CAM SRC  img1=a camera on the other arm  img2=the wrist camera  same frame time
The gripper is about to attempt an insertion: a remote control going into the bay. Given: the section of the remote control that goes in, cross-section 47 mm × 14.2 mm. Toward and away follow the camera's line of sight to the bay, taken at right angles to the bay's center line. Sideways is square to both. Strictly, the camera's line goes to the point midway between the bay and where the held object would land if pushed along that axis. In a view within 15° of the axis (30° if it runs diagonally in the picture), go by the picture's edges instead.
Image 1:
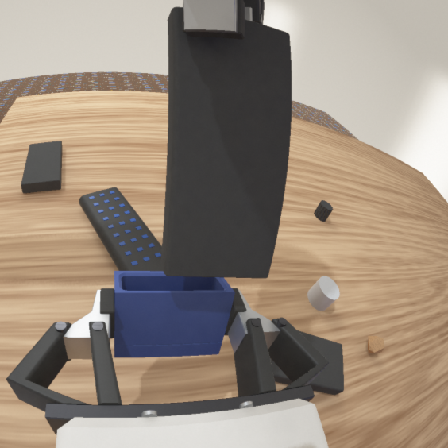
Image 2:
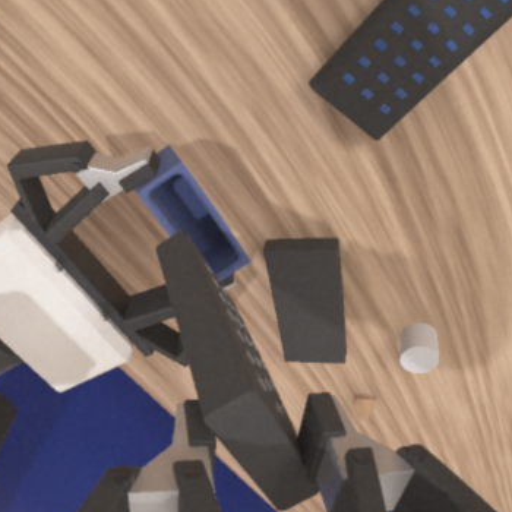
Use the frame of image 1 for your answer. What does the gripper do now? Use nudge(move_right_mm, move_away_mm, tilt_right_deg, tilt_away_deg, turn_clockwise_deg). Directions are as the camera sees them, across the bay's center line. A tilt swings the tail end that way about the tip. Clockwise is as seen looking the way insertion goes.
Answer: nudge(-18.4, 6.1, 0, 0, -2)
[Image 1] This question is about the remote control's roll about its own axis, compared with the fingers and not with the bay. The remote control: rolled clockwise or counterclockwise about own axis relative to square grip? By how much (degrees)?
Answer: 32° counterclockwise
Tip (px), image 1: (215, 270)
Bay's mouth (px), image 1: (173, 281)
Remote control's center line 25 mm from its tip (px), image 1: (223, 213)
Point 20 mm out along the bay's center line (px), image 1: (177, 240)
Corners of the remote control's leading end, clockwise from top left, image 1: (161, 263), (255, 266), (267, 278), (165, 276)
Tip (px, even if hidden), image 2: (198, 280)
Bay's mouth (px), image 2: (196, 228)
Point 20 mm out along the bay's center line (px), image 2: (206, 245)
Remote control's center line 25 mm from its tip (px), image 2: (210, 309)
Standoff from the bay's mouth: 11.0 mm
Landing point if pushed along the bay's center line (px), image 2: (194, 269)
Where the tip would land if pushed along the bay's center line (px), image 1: (211, 293)
